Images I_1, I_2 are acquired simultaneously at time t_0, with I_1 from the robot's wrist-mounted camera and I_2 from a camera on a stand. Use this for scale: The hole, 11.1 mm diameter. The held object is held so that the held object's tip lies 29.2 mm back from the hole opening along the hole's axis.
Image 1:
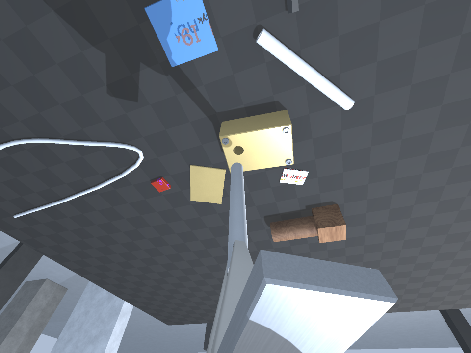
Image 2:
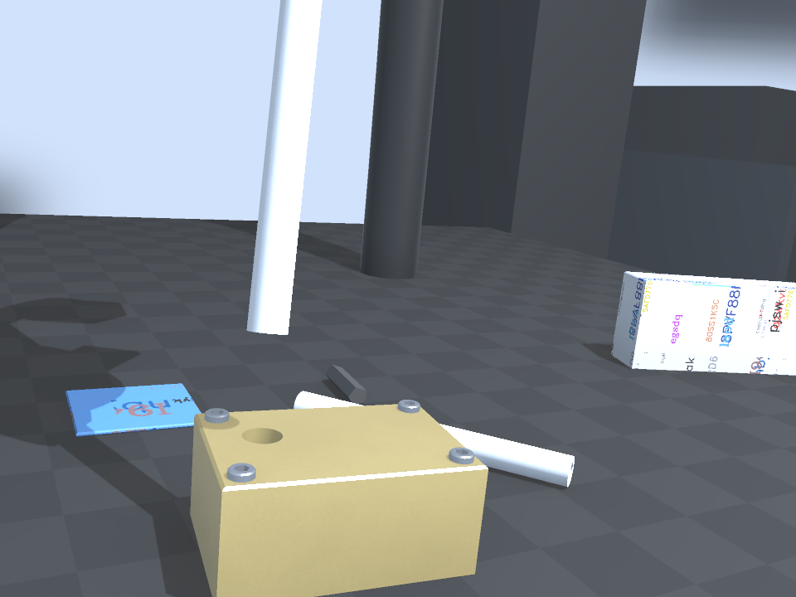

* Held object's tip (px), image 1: (237, 167)
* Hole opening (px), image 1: (238, 150)
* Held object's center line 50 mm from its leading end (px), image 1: (237, 199)
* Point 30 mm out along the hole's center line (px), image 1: (237, 168)
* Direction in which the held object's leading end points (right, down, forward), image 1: [0.00, -0.49, 0.87]
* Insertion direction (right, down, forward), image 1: [0.04, -0.66, 0.75]
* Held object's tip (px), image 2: (267, 332)
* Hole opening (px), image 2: (262, 435)
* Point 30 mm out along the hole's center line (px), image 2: (268, 329)
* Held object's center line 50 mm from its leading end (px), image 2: (286, 144)
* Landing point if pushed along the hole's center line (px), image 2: (261, 434)
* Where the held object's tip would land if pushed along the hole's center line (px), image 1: (238, 150)
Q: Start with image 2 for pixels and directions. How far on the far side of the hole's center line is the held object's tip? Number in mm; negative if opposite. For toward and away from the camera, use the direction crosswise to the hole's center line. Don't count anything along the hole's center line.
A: +0.6
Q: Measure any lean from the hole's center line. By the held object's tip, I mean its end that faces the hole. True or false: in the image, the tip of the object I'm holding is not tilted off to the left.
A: False
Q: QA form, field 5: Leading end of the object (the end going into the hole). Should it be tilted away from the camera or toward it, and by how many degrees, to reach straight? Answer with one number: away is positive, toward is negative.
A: 12°
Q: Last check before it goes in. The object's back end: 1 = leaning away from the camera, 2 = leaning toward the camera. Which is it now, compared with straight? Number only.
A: 1
